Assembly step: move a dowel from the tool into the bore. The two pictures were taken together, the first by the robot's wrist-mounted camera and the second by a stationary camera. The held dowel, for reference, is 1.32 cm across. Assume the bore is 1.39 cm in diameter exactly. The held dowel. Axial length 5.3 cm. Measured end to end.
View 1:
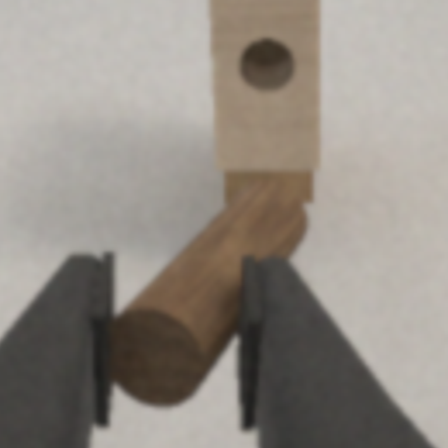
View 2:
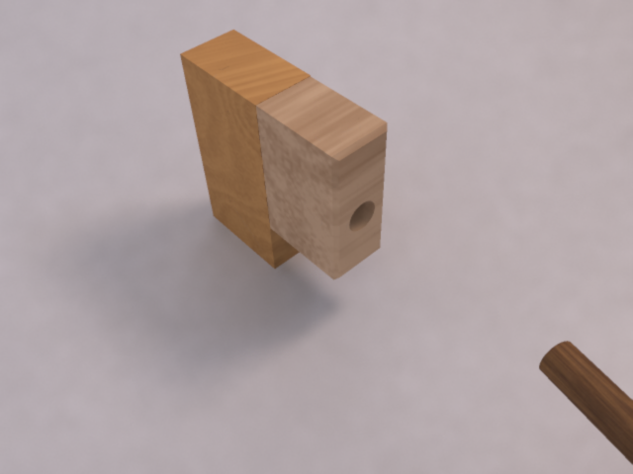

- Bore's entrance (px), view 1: (266,65)
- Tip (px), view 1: (269,219)
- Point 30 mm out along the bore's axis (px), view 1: (267,104)
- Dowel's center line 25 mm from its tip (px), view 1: (223,274)
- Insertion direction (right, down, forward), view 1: [0.12, -0.45, 0.89]
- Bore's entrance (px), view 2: (362,216)
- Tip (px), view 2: (555,356)
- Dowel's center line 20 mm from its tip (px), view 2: (602,402)
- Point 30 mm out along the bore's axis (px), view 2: (420,258)
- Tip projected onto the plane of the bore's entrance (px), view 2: (363,217)
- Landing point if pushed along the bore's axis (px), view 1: (268,68)
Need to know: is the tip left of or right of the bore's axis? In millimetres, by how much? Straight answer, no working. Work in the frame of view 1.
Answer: 0.5 mm right
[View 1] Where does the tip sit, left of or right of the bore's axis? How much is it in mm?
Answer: 0.5 mm right
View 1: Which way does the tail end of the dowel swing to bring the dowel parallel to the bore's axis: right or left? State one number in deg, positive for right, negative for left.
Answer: 15
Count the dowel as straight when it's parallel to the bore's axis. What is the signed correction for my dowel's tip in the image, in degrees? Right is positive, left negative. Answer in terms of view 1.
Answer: -15°
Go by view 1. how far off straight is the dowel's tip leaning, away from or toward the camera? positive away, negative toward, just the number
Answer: +6°
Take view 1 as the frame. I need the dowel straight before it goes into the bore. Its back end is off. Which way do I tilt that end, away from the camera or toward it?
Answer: Away from the camera.
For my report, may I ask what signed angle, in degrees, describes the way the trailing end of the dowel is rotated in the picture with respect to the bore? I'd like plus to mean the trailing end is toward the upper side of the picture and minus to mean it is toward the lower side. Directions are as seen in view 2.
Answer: -8°
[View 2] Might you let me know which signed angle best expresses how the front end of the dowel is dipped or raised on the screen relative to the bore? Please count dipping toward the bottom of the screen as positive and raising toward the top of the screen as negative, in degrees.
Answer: -8°
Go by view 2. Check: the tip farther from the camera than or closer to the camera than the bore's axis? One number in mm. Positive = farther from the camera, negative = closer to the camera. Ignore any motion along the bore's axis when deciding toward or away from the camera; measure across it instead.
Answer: 0.9
